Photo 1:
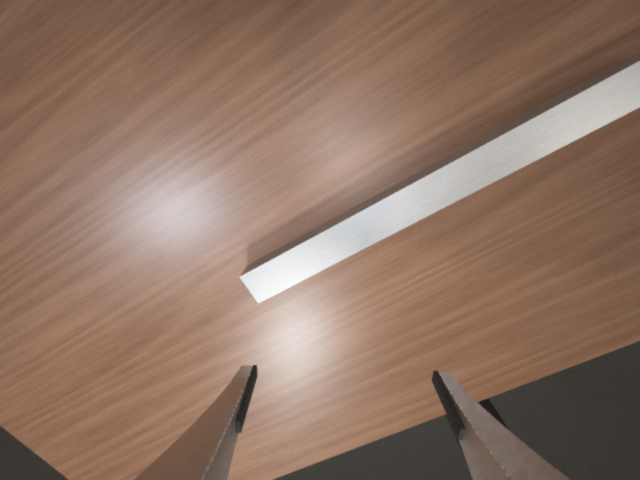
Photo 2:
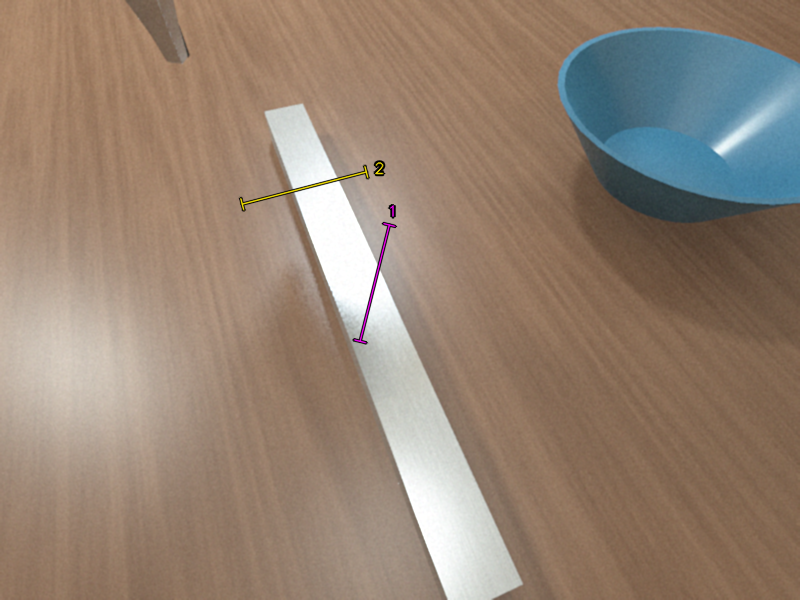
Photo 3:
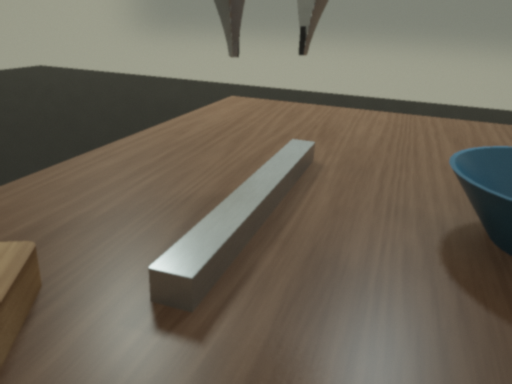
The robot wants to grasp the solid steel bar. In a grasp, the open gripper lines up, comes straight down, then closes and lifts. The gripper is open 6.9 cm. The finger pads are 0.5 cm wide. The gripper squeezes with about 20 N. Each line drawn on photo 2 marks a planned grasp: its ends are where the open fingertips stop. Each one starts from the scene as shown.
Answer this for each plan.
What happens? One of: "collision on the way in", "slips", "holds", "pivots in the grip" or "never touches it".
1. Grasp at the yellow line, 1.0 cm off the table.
pivots in the grip
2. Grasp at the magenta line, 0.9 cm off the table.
collision on the way in
